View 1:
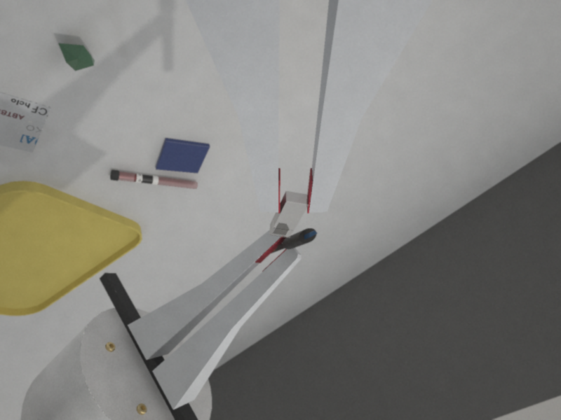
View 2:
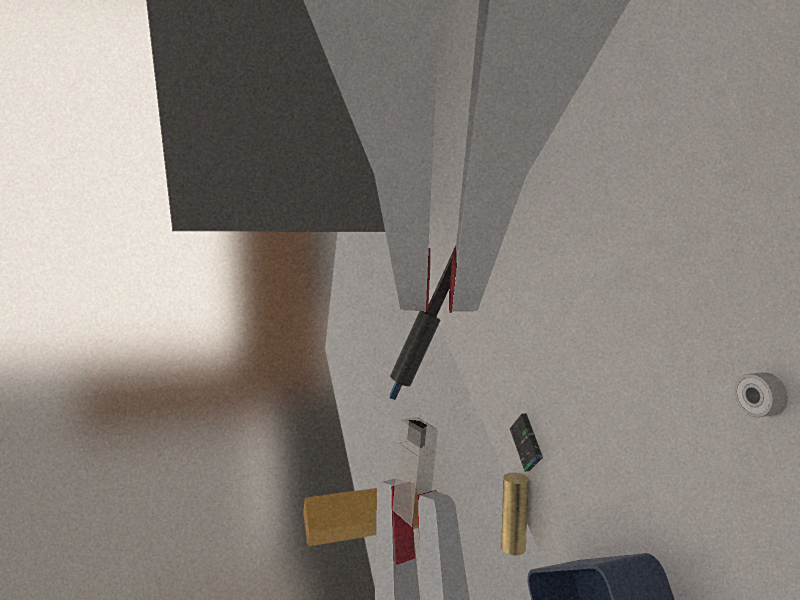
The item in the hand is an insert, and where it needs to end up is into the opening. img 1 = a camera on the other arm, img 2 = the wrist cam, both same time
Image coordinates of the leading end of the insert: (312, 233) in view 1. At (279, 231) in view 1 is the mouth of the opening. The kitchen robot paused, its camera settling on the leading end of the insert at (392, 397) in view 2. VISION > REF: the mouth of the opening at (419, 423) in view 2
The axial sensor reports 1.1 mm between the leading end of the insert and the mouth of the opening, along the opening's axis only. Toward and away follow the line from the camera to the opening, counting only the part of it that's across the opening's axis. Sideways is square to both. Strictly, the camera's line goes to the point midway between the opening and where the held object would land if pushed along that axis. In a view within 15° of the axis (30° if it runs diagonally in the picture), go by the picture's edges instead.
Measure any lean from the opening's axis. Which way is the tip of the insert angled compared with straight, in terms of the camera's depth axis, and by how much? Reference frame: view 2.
Toward the camera, 6°

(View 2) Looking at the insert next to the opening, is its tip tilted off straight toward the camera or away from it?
Its tip is tilted off toward the camera.

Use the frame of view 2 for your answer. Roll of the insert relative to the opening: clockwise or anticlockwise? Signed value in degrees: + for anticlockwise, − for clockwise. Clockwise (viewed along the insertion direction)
-35

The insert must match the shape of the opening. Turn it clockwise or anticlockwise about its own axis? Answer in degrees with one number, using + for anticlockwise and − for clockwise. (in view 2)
35

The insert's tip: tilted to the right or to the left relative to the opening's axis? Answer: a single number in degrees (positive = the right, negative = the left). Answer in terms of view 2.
-19

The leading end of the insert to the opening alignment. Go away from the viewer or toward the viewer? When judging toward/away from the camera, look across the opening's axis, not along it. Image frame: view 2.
Toward

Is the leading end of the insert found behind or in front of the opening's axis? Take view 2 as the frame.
Behind
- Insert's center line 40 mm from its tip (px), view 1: (278, 247)
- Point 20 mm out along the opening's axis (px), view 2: (427, 341)
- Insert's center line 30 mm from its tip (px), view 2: (440, 292)
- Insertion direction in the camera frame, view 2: [-0.09, 0.98, 0.16]
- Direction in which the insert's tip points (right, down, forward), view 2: [-0.41, 0.91, 0.06]
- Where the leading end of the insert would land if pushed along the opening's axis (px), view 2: (392, 401)
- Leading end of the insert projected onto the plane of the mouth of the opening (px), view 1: (313, 232)
